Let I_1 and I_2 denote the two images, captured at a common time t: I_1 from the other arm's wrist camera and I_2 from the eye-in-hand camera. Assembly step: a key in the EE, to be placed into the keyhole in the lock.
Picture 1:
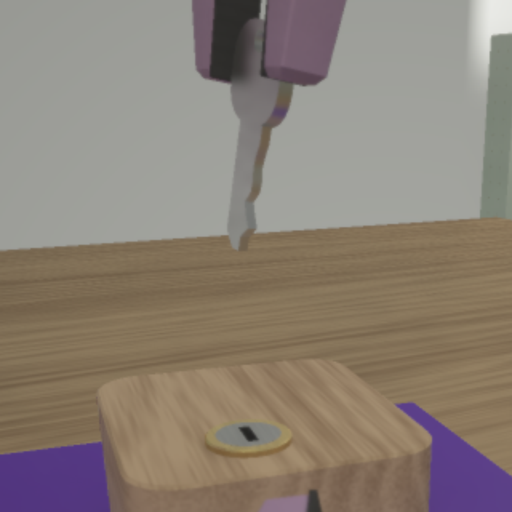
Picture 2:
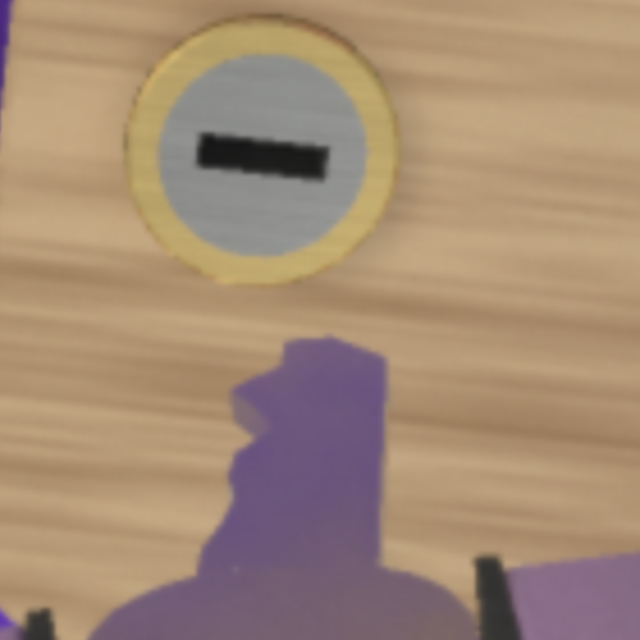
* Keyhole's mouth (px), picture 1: (248, 433)
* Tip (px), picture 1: (239, 249)
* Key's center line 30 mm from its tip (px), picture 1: (259, 97)
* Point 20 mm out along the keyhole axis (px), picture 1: (244, 349)
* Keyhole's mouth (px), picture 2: (262, 156)
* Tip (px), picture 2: (310, 355)
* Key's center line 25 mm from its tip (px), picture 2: (287, 594)
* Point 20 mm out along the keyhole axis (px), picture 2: (278, 239)
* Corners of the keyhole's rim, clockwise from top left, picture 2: (199, 131), (330, 146), (325, 181), (194, 167)
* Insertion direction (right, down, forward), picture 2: [0.02, -0.39, 0.92]
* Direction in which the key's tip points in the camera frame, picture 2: [0.13, -0.52, 0.85]
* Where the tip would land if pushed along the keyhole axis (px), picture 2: (270, 160)
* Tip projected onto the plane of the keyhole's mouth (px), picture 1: (248, 432)
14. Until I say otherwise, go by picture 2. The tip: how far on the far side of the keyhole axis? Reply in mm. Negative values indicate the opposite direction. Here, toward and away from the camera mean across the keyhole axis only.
+0.4
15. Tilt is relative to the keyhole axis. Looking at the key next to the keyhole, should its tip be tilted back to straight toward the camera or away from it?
Its tip should be tilted back away from the camera.
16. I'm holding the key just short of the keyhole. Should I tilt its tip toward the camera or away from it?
Away from the camera.
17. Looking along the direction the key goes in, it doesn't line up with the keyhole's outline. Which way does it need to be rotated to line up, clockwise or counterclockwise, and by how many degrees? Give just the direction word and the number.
clockwise 14
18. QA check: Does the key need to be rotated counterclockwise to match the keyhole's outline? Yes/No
No
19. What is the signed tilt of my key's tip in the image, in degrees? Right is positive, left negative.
8°
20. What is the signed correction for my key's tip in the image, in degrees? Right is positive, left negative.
-8°
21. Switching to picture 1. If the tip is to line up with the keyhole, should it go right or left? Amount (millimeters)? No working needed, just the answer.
0.0 mm
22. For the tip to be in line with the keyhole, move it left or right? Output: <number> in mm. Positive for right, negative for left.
0.0
